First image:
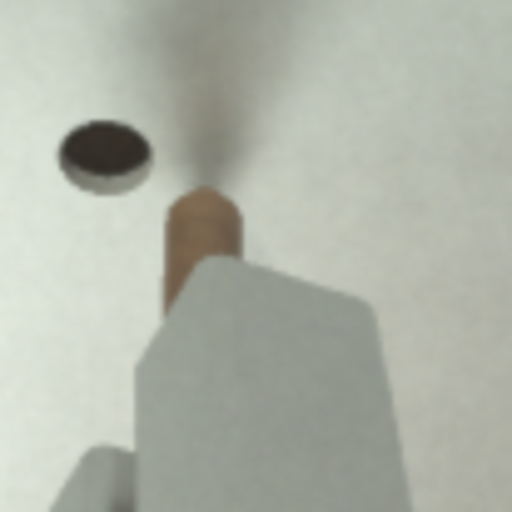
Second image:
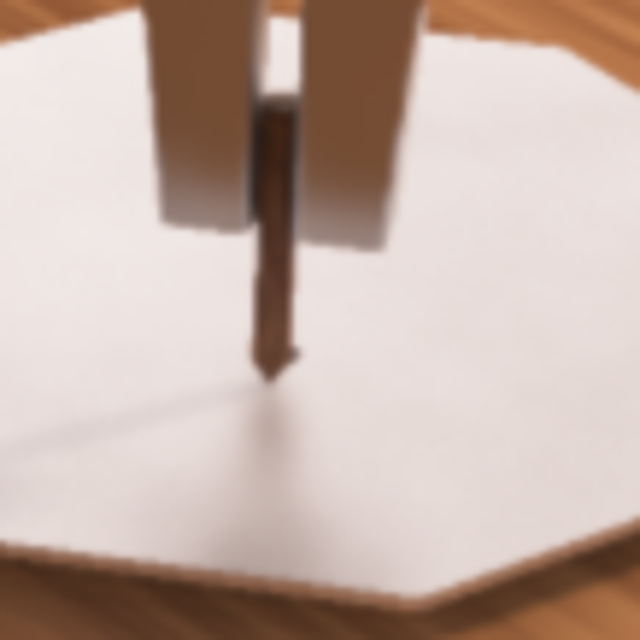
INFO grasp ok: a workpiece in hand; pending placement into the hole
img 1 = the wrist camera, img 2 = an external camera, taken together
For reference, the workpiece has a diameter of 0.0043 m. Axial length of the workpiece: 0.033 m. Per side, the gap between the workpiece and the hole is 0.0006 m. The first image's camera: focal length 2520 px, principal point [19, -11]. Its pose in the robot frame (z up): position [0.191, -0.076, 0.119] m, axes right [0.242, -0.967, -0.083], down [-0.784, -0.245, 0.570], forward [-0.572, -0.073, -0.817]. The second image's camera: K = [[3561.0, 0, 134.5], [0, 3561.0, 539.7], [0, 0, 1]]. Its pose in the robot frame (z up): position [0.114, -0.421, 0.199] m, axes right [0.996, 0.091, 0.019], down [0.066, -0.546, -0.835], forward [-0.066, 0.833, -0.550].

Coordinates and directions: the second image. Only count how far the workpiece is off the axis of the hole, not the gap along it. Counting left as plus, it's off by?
1 mm
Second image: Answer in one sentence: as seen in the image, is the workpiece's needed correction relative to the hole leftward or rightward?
Its needed correction is rightward.
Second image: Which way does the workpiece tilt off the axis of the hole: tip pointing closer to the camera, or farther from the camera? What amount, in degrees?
0 deg
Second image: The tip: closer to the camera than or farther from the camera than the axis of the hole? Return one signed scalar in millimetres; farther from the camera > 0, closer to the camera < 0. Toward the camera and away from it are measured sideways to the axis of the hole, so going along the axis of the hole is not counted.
-6
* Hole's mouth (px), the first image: [105, 158]
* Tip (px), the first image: [204, 191]
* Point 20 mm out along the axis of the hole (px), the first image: [83, 409]
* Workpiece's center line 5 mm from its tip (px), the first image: [203, 249]
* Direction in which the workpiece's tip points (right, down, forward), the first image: [0.08, -0.57, 0.82]
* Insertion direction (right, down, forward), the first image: [0.08, -0.57, 0.82]
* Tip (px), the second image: [269, 381]
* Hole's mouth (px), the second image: [276, 354]
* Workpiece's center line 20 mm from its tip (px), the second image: [277, 213]
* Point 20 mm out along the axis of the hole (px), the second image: [284, 186]
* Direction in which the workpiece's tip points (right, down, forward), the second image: [-0.02, 0.83, 0.56]
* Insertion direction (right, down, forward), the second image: [-0.02, 0.83, 0.55]
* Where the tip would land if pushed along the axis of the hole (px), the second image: [269, 382]
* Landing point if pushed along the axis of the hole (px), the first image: [204, 189]
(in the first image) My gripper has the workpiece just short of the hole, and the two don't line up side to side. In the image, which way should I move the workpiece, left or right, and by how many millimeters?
Left, 6 mm
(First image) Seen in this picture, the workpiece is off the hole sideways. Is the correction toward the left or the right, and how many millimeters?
Toward the left, 6 mm
